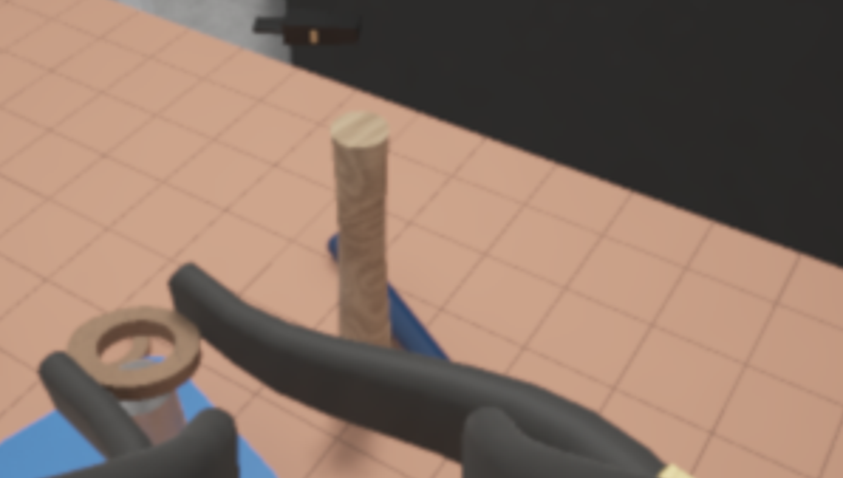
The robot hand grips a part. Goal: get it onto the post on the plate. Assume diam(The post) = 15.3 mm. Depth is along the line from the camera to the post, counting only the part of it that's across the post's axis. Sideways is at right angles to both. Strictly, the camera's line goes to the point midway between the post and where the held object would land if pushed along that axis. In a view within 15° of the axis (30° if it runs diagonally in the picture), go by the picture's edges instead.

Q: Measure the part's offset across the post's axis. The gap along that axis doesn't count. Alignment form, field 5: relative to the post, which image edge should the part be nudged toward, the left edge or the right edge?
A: Left edge
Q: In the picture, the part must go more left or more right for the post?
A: More left
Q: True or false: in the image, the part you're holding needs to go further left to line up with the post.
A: True
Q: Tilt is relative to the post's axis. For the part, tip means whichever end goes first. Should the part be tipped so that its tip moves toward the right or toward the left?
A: Its tip should move toward the right.
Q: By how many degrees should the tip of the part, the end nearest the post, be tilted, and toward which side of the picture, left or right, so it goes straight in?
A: 7° to the right
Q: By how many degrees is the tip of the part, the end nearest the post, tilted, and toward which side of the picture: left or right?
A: 7° to the left
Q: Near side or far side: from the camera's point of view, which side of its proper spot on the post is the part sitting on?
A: Near side
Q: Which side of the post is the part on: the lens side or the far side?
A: the lens side
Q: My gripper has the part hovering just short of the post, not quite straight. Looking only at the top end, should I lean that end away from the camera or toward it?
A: Toward the camera.
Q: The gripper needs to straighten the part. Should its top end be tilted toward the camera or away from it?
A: toward
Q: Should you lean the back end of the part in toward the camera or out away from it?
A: toward
